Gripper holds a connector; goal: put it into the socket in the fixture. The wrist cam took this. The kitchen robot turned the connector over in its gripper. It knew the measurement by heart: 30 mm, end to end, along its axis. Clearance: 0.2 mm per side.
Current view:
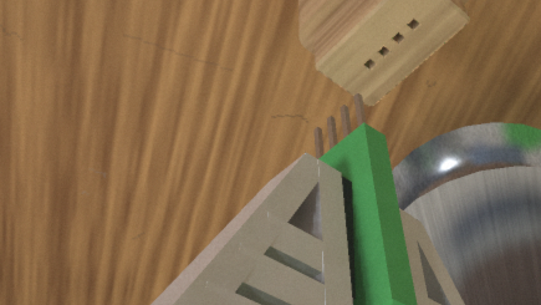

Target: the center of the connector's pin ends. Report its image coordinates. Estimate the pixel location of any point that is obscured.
[337, 112]
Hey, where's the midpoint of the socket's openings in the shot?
[391, 45]
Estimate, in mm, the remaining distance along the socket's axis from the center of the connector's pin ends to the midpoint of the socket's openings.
2 mm
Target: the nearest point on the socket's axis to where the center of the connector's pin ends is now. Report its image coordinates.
[393, 54]
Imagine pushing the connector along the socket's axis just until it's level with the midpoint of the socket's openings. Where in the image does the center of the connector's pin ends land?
[336, 103]
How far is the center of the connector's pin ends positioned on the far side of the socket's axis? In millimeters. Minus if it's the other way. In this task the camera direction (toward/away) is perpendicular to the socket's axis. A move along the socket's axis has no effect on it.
+8
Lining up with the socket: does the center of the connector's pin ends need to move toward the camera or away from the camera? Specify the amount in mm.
toward, 8 mm
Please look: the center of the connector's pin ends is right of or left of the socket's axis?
left
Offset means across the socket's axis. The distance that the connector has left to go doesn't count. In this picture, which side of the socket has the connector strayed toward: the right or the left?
It has strayed toward the left.
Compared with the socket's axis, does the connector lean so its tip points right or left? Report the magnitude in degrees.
left, 1 degree
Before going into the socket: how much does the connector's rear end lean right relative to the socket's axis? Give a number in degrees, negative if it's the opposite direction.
+1
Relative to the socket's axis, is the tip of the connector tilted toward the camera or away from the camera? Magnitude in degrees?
toward, 6 degrees
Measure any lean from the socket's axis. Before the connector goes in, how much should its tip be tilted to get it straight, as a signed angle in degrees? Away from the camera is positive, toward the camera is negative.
+6°
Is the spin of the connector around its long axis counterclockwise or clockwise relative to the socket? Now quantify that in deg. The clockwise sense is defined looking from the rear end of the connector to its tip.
0 degrees
